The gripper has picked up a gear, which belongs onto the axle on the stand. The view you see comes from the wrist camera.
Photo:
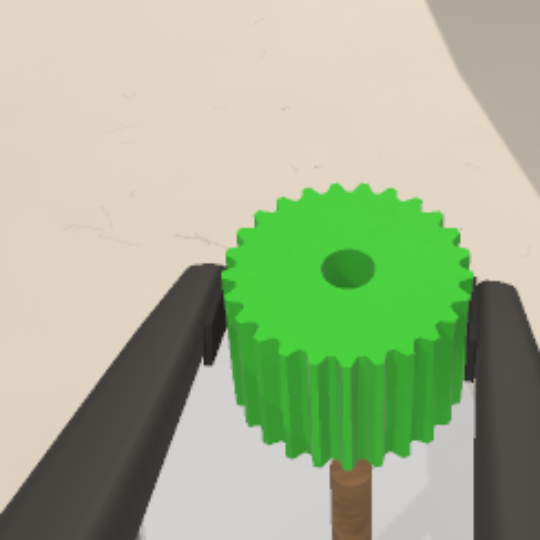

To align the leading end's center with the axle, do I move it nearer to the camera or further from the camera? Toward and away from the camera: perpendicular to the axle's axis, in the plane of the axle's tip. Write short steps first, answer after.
Leading end at (349, 372), axle at (351, 468)
Gap along the axis ≈ 18.8 mm
Pushed straight on, it lands at (350, 453)
Its miss has a component of 15.0 px further from the camera
Scale that way ≈ 5.77 px/mm
Offset = 15.0 / 5.77 = 2.6 mm
Answer: nearer
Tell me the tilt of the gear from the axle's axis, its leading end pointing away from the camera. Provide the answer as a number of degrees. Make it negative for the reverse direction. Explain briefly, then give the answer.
If it were straight, the gear would be seen about 38° from end-on
It's seen about 38° from end-on
Its tail end leans 38 - 38 = 0°
Answer: 0
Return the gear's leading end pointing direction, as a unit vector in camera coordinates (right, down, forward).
[-0.05, 0.72, 0.69]
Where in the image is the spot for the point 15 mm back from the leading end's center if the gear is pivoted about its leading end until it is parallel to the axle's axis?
(348, 300)
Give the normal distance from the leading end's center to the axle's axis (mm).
2.6
